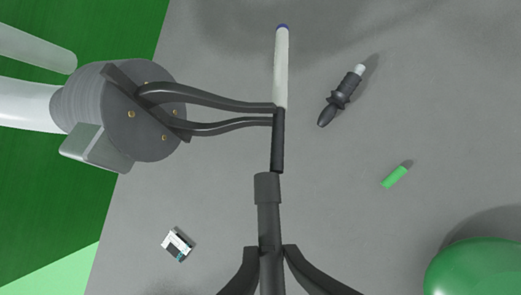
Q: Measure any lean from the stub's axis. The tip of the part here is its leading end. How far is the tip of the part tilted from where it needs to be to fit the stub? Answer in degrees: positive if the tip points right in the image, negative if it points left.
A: -7°
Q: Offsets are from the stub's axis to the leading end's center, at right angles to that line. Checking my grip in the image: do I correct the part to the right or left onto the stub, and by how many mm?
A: Right, 5.6 mm
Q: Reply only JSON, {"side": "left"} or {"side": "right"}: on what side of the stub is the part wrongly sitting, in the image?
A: {"side": "left"}
